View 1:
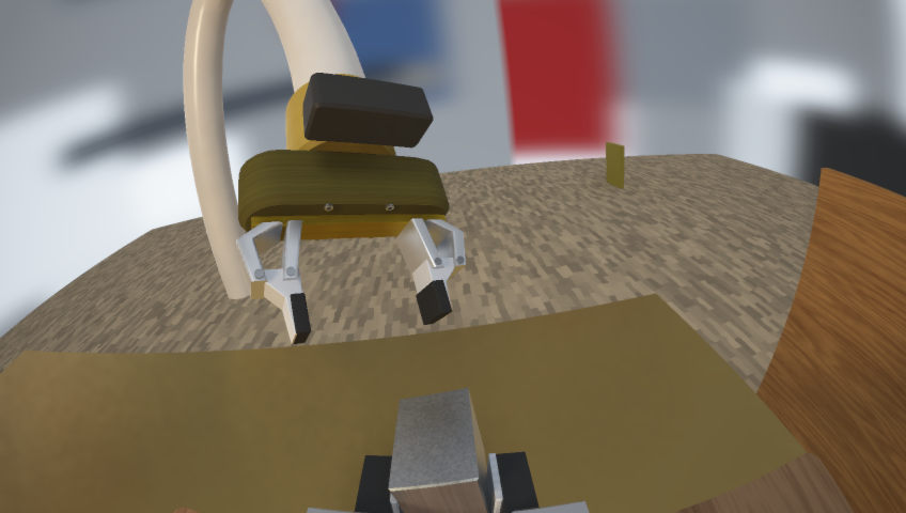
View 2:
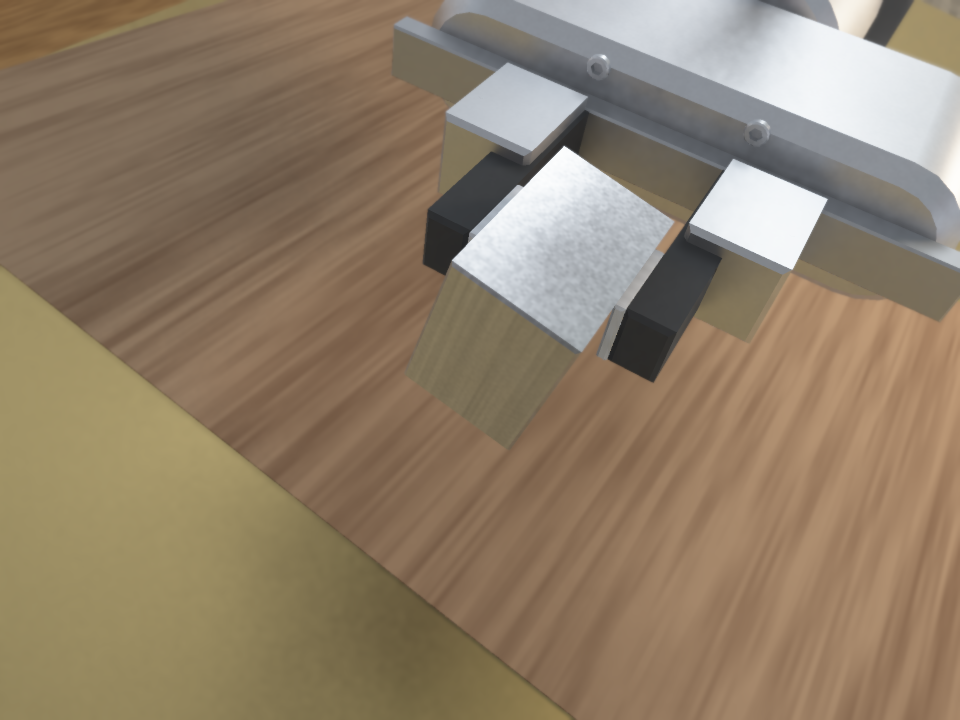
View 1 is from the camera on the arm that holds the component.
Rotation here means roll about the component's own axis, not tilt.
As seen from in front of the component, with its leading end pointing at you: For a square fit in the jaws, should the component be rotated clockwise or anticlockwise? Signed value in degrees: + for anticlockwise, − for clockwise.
12

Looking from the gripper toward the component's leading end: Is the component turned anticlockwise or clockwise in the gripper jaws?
Anticlockwise

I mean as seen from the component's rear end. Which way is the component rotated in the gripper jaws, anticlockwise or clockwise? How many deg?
Anticlockwise, 12°

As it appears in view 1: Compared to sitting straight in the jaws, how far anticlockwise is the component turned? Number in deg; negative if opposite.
12
